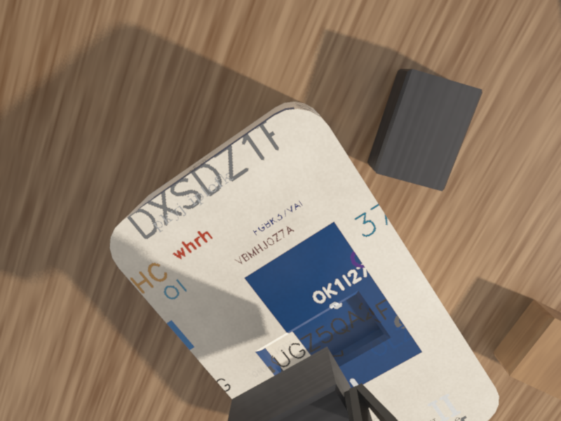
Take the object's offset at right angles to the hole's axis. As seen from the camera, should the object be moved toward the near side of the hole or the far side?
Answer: near
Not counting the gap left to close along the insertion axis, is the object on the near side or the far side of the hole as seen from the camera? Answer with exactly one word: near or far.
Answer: far
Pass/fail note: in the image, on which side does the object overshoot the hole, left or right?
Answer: Left
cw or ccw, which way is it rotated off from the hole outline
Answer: cw
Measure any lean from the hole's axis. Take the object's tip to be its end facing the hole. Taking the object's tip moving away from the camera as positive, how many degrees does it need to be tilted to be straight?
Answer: -11°
